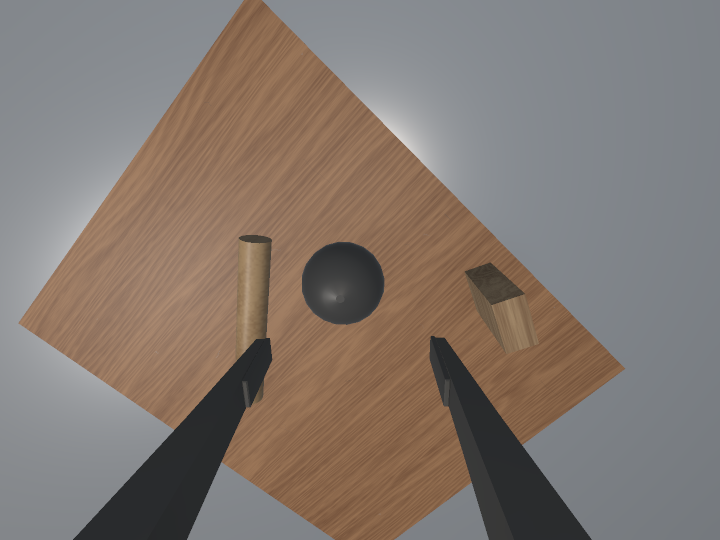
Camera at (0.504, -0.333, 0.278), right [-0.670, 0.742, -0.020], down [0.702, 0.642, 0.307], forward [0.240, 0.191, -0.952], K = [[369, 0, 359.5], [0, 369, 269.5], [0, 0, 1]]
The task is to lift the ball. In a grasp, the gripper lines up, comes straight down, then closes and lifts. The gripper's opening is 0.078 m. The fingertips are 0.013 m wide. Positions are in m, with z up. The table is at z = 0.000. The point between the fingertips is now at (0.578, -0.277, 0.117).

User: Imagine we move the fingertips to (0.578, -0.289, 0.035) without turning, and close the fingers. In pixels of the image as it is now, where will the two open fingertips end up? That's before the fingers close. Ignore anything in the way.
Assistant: (288, 278) and (400, 277)

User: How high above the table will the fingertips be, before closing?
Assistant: 0.035 m

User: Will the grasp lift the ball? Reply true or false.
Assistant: true
